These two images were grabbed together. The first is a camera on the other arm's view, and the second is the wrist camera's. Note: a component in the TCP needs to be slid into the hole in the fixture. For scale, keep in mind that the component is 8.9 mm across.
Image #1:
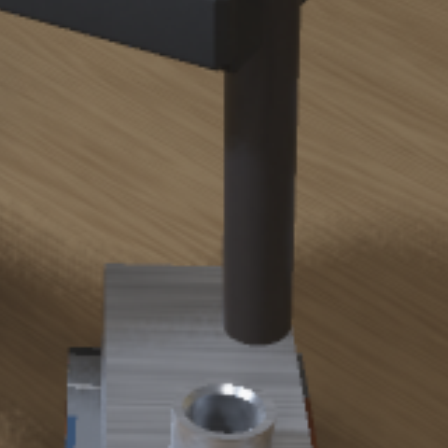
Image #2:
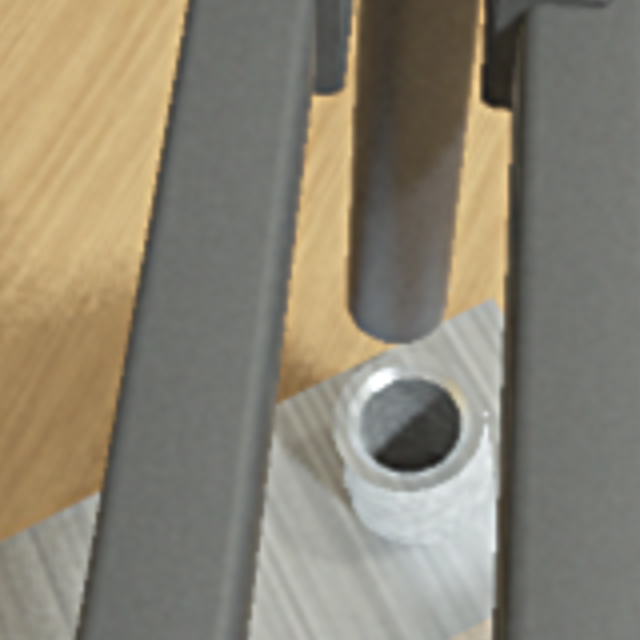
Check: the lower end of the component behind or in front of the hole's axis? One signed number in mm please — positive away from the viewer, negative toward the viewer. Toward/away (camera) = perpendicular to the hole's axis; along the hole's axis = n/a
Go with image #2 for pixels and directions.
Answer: 4
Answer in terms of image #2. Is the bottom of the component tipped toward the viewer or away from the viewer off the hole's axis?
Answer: away
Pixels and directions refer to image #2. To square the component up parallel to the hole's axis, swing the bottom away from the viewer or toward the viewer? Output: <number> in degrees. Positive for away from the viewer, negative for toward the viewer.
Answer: -2
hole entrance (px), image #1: (224, 408)
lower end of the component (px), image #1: (257, 323)
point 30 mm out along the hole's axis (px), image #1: (239, 214)
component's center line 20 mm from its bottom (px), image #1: (259, 198)
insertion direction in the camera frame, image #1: [-0.04, 0.88, 0.46]
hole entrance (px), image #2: (408, 420)
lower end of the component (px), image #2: (396, 298)
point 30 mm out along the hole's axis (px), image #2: (374, 241)
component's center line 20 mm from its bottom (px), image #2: (406, 169)
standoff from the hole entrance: 15 mm
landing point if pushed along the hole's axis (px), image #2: (412, 383)
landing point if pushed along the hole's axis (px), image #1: (249, 417)
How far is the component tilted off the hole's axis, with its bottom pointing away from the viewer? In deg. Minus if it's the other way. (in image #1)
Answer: 7
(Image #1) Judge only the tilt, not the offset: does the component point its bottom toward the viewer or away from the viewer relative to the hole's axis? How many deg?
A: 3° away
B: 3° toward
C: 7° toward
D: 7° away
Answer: D
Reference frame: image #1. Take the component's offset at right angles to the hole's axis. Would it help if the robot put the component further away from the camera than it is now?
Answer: Yes
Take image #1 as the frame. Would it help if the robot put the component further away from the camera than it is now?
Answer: Yes
